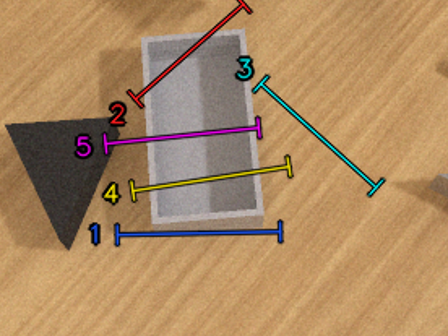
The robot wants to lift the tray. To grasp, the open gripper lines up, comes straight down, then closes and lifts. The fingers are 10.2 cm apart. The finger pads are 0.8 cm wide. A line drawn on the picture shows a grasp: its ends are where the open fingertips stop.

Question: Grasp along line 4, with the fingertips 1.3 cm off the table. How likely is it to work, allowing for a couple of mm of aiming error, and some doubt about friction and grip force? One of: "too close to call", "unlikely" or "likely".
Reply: likely
